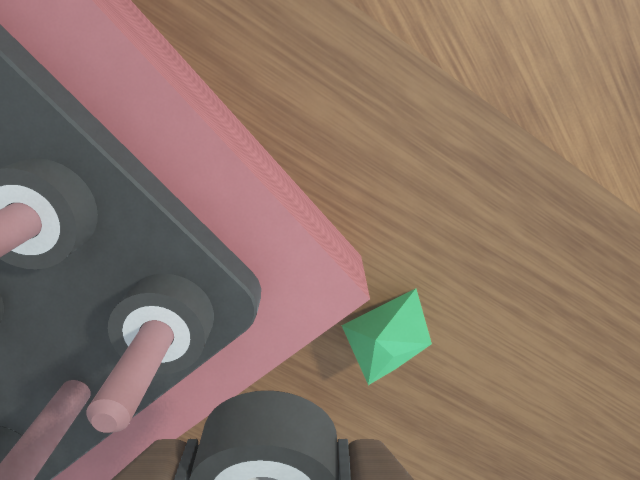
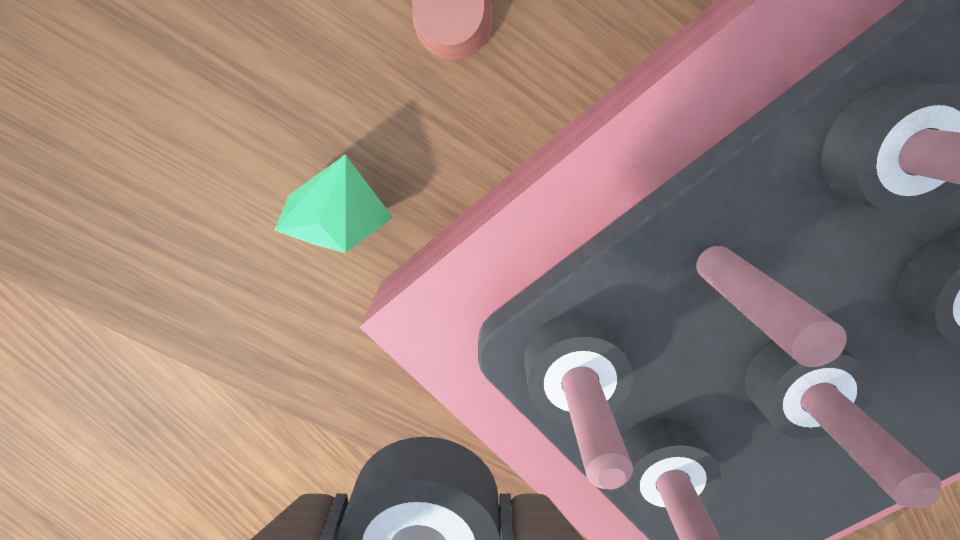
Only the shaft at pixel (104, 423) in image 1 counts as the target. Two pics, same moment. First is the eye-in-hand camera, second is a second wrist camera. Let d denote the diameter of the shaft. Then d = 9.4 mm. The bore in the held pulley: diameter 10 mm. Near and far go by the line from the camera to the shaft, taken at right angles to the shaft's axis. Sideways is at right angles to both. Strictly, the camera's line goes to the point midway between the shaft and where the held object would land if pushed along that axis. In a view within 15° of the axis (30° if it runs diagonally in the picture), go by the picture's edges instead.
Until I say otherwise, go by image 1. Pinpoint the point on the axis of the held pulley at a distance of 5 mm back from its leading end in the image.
(268, 456)
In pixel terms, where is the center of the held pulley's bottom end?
(270, 434)
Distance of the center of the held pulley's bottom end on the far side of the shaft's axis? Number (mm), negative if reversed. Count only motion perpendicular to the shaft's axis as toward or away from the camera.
-13.8
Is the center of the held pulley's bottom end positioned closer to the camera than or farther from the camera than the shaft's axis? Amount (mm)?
Closer, 13.8 mm
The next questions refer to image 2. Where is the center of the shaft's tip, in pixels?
(612, 479)
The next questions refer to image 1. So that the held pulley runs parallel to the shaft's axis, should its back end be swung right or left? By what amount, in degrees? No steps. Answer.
Left, 2.2 degrees
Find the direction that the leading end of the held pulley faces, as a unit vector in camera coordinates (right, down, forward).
[0.00, -0.48, 0.88]
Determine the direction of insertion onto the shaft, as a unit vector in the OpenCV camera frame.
[0.00, -0.38, 0.93]
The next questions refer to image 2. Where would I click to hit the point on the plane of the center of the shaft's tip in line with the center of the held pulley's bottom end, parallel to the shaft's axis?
(428, 481)
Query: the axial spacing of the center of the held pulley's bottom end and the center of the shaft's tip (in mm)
3.6 mm
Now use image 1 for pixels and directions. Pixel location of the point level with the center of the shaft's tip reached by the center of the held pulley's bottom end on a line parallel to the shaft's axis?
(272, 421)
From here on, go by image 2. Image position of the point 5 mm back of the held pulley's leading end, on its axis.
(423, 516)
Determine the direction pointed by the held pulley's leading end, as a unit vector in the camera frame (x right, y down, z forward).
[0.00, -0.27, 0.96]
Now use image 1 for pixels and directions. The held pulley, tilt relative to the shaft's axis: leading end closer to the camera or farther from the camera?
Closer
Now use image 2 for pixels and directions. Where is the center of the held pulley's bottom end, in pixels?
(426, 496)
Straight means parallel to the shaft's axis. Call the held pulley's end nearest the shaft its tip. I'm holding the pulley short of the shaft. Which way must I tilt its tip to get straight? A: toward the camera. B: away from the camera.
A
